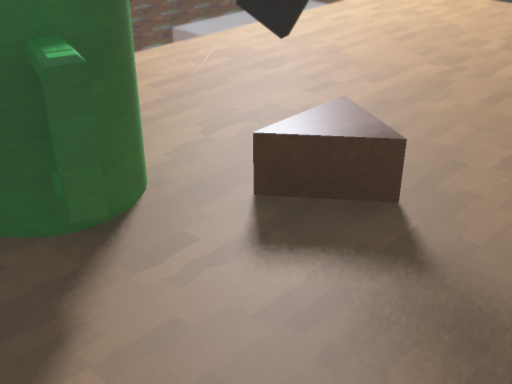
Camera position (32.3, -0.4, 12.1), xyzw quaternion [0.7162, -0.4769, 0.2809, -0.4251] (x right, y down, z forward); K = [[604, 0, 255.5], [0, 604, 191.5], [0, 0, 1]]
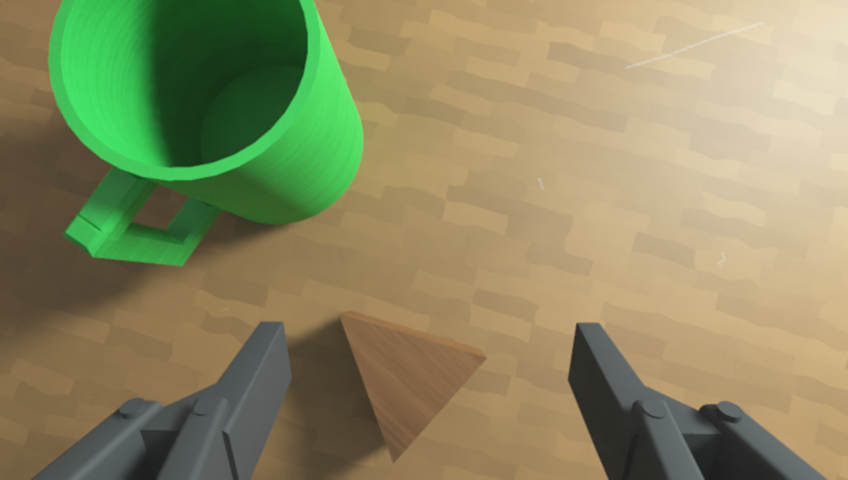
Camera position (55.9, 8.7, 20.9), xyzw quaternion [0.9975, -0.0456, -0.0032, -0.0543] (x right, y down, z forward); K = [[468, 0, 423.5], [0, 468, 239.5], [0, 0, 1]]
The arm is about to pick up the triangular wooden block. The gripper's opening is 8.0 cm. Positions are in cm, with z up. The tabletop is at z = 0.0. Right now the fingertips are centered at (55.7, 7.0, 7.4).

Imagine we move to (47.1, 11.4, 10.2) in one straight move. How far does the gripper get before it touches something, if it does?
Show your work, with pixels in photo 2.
Path of the gripper's tip: (429, 351) to (42, 212)
Height above the table: 7.4 cm to 10.2 cm
Nothing is in the way.
Answer: All the way

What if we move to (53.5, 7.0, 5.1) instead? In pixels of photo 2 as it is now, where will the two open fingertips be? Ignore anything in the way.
(240, 348) and (481, 349)

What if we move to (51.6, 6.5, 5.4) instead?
(181, 371) and (427, 372)

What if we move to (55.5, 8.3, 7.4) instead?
(278, 306) and (559, 307)

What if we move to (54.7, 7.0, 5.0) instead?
(279, 344) and (519, 345)

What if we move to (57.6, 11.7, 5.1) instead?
(354, 199) and (588, 199)

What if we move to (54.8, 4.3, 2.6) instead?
(305, 409) and (516, 411)

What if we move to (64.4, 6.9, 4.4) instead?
(564, 322) and (798, 322)
